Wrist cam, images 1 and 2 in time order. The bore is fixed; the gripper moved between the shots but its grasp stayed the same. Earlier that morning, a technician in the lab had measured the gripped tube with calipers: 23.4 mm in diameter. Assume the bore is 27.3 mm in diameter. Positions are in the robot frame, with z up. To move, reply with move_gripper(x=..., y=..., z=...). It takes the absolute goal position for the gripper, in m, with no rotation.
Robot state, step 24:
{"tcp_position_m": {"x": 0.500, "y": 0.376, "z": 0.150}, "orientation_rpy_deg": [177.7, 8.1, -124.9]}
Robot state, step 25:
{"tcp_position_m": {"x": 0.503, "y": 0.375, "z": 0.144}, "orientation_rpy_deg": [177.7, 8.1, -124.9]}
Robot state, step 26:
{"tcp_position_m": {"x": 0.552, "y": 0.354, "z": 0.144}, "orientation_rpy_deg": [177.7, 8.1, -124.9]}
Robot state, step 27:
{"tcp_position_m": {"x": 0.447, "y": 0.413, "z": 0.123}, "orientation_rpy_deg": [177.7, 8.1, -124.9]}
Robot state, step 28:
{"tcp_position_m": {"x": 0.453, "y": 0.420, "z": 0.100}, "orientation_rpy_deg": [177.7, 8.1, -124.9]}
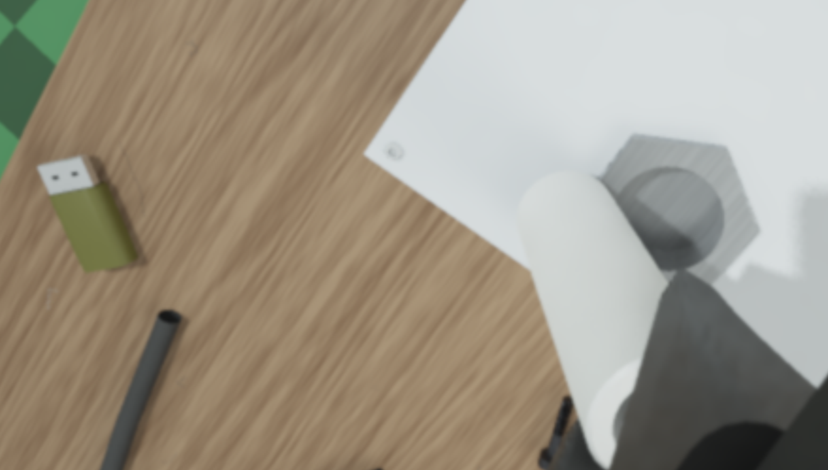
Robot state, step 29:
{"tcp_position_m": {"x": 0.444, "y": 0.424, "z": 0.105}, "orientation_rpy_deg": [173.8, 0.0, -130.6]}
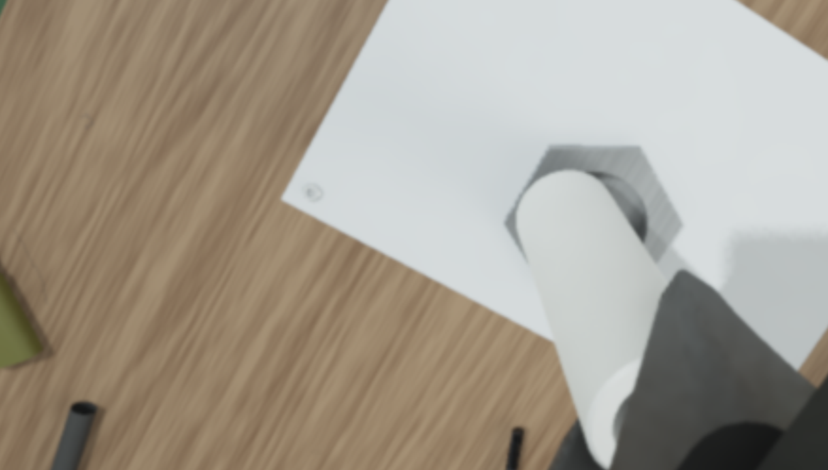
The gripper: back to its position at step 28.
move_gripper(x=0.453, y=0.420, z=0.100)
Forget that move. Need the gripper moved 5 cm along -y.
move_gripper(x=0.444, y=0.374, z=0.105)
